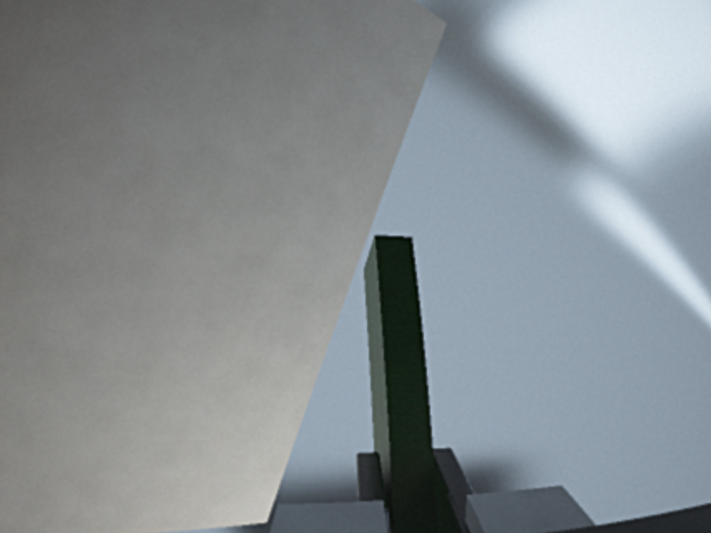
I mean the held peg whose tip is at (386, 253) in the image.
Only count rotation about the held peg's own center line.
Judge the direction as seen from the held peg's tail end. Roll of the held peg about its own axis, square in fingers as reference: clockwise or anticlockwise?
Clockwise
